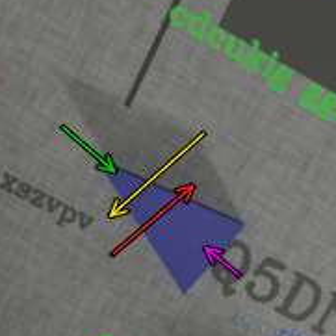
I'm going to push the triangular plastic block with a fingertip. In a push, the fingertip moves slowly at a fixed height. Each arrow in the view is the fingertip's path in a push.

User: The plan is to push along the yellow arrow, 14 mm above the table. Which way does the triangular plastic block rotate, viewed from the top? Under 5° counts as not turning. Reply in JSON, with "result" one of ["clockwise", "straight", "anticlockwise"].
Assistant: {"result": "anticlockwise"}
